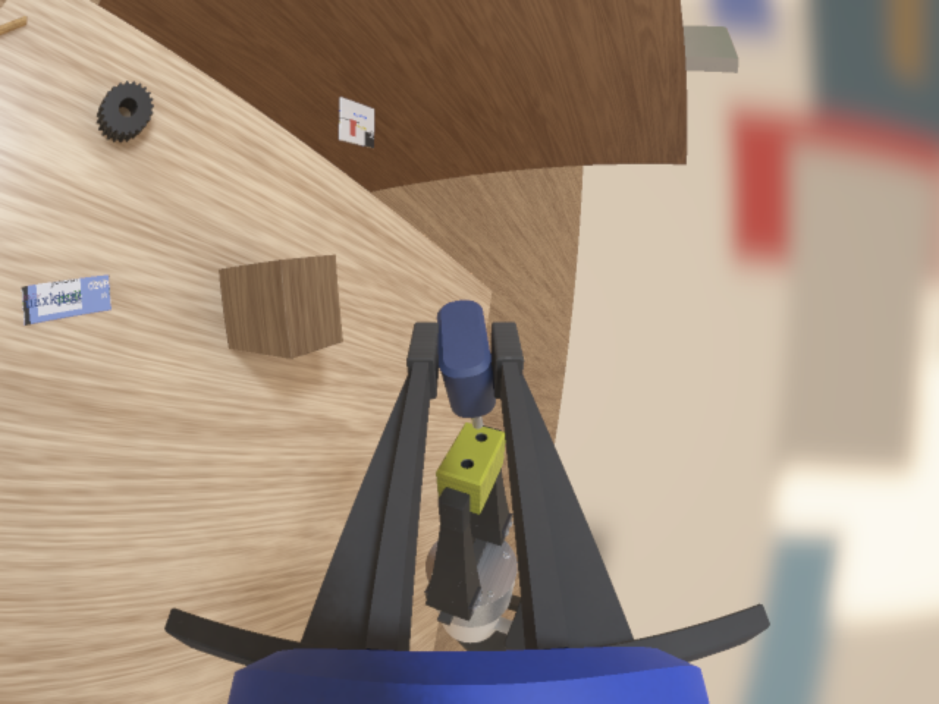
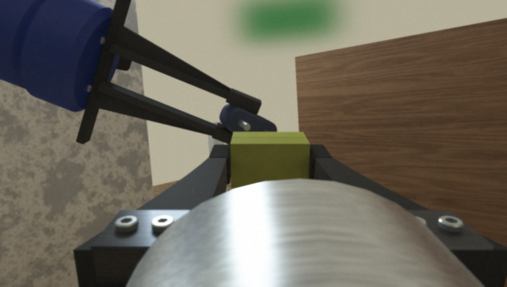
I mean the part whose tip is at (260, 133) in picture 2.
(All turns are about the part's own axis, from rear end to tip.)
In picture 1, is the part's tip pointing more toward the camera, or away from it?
away
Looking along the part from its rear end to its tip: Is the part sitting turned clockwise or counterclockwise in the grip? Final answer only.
counterclockwise
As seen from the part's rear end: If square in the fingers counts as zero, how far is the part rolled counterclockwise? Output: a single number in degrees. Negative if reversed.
4
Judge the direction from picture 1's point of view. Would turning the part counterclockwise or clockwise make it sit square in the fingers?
clockwise
